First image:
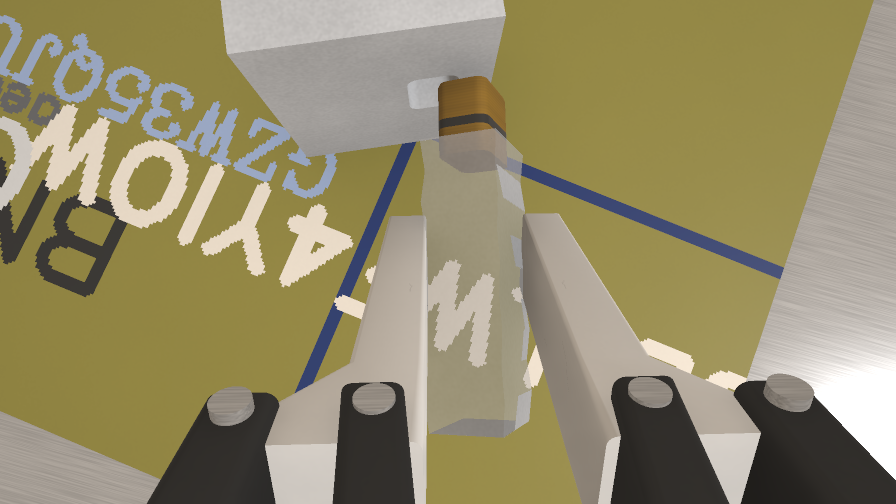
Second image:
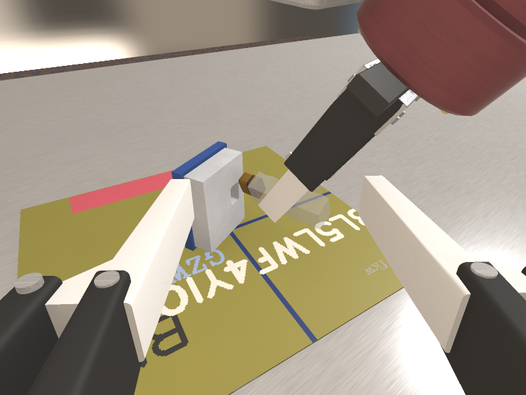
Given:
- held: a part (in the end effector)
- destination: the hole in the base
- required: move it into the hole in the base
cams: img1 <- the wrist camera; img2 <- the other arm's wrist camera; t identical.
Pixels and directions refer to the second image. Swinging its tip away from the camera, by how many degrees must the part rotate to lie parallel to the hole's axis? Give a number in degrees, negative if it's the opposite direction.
-6

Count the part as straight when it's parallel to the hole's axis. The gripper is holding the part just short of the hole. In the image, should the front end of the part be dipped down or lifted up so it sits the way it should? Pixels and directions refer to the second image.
down

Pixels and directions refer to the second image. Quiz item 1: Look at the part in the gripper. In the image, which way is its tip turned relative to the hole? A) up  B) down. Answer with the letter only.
A

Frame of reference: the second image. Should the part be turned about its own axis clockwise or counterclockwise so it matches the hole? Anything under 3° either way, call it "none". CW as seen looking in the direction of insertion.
clockwise

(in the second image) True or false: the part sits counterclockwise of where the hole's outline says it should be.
True.

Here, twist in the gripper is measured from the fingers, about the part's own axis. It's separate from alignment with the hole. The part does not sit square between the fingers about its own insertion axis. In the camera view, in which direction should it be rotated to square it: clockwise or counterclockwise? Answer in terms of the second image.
Clockwise

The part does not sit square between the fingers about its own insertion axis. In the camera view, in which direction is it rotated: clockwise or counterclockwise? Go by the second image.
Counterclockwise

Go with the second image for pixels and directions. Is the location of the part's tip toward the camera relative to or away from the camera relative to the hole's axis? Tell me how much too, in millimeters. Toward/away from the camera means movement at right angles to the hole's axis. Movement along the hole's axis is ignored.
away, 1.6 mm

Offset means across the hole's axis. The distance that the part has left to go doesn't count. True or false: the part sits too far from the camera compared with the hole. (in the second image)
True
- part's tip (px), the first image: (472, 92)
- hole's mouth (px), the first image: (433, 93)
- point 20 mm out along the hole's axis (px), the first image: (447, 182)
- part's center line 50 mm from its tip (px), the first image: (479, 340)
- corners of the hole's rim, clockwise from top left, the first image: (406, 81), (459, 73), (456, 103), (410, 110)
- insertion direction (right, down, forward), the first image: [-0.15, -0.98, 0.12]
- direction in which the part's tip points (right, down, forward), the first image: [-0.02, -0.99, 0.12]
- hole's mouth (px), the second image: (234, 193)
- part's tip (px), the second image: (244, 182)
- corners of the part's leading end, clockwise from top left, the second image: (245, 171), (250, 183), (243, 192), (237, 180)
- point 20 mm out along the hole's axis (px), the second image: (258, 201)
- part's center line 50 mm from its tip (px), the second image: (302, 205)
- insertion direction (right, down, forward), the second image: [-0.88, -0.27, 0.38]
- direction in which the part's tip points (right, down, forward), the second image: [-0.81, -0.34, 0.48]
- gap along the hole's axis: 3.9 mm
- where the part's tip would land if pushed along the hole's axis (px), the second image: (239, 180)
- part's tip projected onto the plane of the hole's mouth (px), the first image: (469, 74)

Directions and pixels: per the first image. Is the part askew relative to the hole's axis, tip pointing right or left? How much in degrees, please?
right, 8°
